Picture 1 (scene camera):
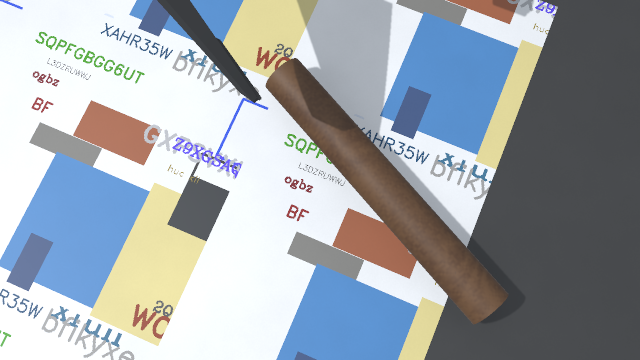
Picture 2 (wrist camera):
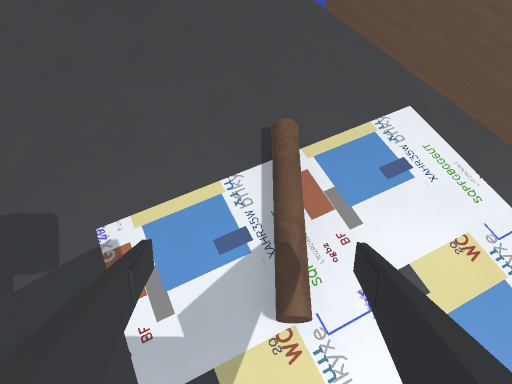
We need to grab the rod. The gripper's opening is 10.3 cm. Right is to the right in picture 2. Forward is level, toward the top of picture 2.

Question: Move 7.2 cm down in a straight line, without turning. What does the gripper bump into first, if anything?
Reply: The table
